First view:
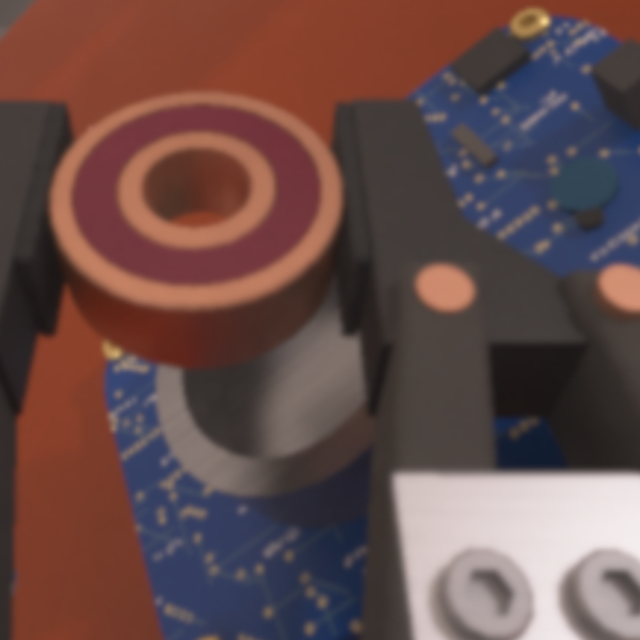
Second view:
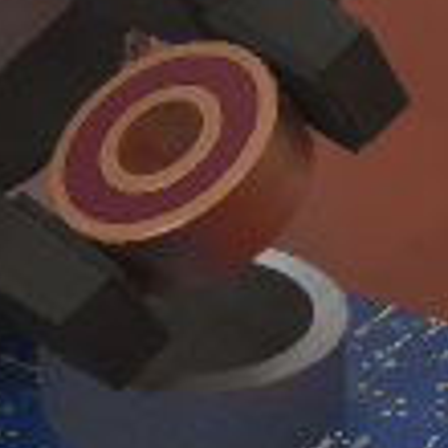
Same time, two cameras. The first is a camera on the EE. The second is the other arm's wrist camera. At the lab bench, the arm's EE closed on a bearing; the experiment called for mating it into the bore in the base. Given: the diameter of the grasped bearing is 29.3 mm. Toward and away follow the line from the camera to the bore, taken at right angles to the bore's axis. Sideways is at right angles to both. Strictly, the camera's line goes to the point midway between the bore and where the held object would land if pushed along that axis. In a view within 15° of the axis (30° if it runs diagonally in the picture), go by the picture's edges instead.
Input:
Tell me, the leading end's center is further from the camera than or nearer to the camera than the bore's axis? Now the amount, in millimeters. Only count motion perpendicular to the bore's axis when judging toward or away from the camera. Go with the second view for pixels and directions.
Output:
1.8 mm nearer

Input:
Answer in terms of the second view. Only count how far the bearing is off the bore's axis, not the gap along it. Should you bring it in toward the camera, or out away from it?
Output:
Out away from it

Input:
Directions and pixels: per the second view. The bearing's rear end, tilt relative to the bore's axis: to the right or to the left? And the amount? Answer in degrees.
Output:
26 degrees left

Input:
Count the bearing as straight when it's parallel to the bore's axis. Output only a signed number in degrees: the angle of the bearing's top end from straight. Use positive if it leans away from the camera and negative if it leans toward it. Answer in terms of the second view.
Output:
-20

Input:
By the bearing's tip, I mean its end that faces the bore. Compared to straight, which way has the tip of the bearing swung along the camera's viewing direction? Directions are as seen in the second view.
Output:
Away from the camera

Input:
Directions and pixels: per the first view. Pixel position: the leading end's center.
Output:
[201, 250]

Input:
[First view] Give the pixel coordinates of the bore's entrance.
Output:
[281, 336]

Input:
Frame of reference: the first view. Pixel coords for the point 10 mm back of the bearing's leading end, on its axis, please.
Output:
[196, 187]

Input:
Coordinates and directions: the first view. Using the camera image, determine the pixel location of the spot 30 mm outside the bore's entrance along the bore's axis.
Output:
[122, 198]

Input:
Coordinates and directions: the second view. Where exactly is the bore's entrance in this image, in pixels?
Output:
[192, 311]

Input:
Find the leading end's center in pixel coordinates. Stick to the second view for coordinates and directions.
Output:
[200, 193]

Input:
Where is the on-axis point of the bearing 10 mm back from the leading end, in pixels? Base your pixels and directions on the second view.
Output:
[161, 138]

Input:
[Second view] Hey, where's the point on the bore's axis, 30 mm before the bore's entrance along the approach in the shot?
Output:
[189, 82]

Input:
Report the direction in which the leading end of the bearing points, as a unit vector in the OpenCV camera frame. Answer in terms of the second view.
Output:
[0.42, 0.60, 0.68]

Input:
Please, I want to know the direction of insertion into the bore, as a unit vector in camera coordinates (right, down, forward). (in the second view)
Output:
[-0.01, 0.89, 0.45]

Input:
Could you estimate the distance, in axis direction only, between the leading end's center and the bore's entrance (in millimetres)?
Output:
16.8

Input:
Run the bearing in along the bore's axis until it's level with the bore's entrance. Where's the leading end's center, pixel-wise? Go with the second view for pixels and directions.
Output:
[202, 318]

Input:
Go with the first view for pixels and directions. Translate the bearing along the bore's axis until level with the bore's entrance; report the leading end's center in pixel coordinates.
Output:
[280, 321]

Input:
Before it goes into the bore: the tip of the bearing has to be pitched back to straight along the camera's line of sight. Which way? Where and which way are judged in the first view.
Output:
Toward the lens

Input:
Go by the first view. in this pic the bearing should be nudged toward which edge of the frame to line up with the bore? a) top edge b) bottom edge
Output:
b

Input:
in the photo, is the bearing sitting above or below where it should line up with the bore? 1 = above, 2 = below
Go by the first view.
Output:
1
